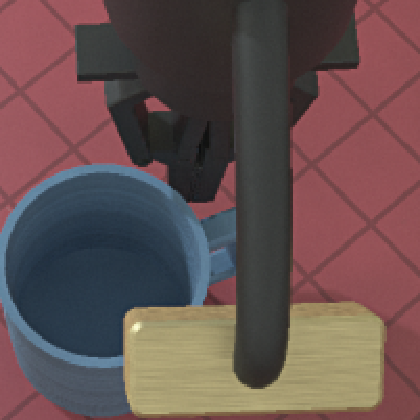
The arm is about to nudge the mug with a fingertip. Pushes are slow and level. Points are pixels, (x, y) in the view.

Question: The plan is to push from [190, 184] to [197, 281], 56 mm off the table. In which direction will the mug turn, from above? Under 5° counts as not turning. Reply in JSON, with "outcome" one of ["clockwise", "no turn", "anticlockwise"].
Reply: {"outcome": "clockwise"}
